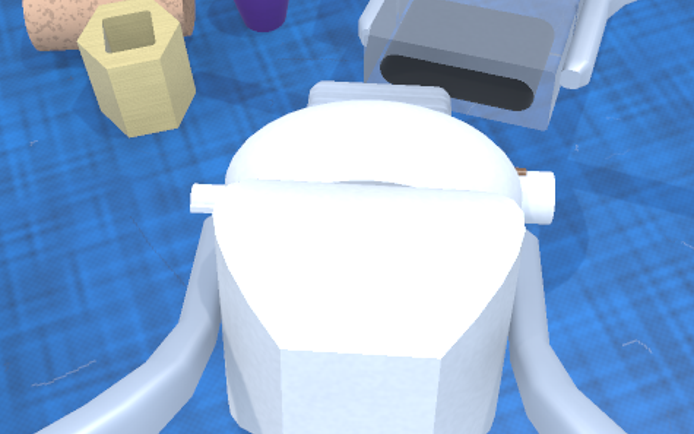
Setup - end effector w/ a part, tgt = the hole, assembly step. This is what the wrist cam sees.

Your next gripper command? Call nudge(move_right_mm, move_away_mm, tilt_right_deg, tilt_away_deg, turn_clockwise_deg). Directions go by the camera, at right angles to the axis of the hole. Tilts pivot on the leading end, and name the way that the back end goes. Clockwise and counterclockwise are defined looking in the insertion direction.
nudge(8.8, -5.3, -13, 9, -1)
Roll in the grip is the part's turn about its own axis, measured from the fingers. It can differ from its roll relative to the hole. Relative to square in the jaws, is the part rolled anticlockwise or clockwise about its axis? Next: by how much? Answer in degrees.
0°
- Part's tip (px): (380, 93)
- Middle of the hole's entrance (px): (455, 82)
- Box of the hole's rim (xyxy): [380, 55, 532, 110]
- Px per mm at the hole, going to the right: 7.3
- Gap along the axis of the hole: 3 mm
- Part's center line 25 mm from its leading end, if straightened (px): (318, 216)
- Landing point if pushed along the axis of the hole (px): (386, 82)
